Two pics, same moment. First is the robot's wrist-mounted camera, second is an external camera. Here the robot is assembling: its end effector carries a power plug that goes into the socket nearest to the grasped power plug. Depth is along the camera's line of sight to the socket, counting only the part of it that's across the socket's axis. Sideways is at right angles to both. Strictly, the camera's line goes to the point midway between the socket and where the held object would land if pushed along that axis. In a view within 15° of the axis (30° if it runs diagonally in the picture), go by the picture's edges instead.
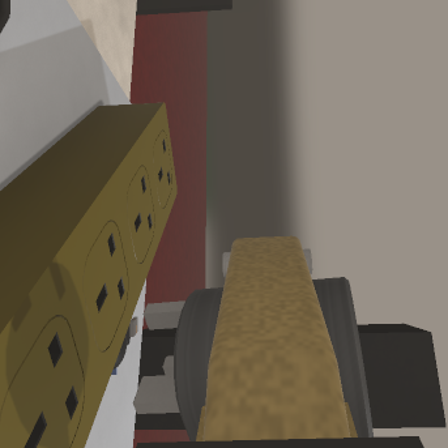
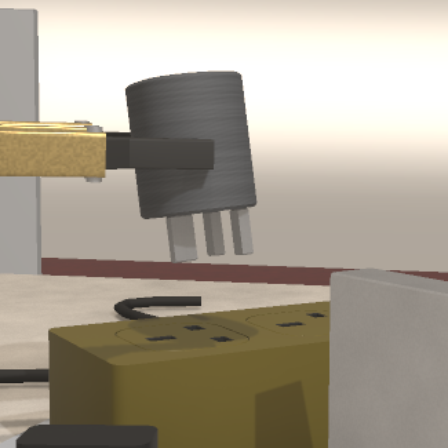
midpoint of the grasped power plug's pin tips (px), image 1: (147, 370)
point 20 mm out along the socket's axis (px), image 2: (181, 277)
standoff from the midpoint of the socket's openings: 26 mm
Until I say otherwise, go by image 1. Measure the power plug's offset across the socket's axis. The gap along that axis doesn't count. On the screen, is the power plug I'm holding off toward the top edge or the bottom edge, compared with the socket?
top
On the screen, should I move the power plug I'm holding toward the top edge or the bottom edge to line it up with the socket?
bottom
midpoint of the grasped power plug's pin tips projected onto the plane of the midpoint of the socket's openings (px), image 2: (204, 332)
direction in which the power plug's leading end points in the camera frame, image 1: [-0.98, 0.14, 0.17]
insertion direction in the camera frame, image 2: [-0.02, 0.99, 0.11]
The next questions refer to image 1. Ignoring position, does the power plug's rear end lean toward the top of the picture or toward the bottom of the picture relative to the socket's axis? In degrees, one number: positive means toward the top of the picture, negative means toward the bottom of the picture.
2
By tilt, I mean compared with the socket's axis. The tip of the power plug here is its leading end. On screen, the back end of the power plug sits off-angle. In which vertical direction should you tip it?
Down
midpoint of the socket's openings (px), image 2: (182, 336)
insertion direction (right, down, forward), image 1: [-1.00, 0.05, 0.06]
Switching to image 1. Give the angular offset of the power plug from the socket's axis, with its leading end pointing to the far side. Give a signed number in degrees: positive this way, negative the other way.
9
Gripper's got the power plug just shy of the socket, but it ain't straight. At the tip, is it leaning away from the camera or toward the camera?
Away
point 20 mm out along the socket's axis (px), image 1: (119, 407)
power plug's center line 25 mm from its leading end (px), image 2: (196, 185)
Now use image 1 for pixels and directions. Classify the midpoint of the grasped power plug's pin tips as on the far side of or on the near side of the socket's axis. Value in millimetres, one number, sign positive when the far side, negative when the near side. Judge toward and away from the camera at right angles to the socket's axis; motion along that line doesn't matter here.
4
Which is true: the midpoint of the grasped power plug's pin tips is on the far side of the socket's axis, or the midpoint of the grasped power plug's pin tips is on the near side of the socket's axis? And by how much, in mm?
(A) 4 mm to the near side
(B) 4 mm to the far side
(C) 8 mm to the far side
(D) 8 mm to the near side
B
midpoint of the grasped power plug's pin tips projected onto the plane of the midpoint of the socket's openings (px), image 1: (62, 371)
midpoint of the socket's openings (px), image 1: (49, 408)
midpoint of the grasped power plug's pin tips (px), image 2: (204, 258)
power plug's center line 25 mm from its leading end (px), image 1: (229, 366)
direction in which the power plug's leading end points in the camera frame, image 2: [0.11, 0.99, 0.04]
